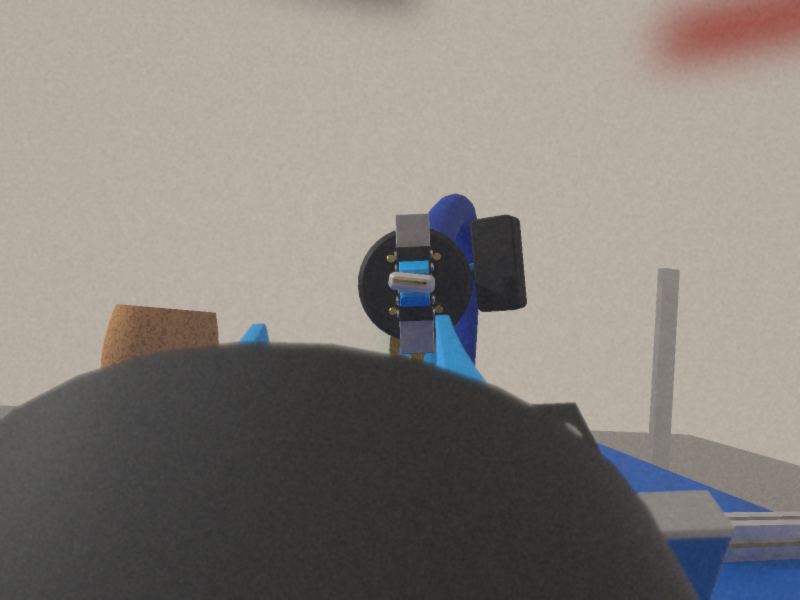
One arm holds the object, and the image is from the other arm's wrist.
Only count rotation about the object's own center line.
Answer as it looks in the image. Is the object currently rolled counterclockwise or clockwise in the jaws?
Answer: clockwise
